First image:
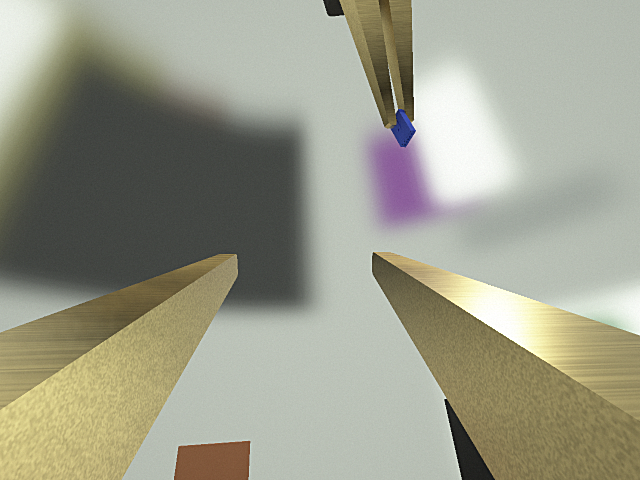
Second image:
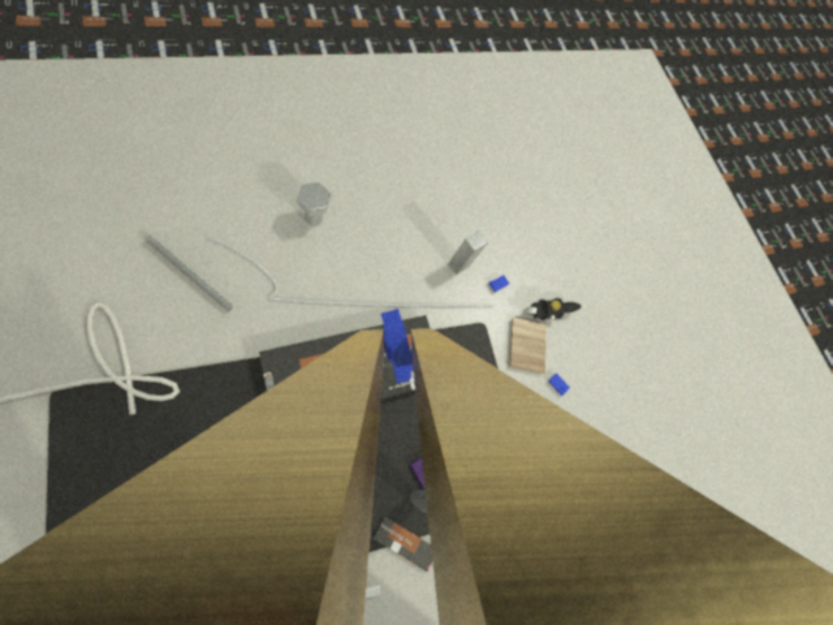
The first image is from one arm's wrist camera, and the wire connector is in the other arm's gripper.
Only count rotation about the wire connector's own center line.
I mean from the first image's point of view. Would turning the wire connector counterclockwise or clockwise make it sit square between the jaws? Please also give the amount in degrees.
15° counterclockwise
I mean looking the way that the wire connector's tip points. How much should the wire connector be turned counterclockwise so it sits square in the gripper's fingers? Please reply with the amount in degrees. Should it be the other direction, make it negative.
-15
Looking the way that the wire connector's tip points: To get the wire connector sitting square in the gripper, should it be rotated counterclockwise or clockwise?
Clockwise
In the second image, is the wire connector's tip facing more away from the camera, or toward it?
Away
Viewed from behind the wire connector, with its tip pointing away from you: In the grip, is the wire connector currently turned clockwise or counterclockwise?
Counterclockwise
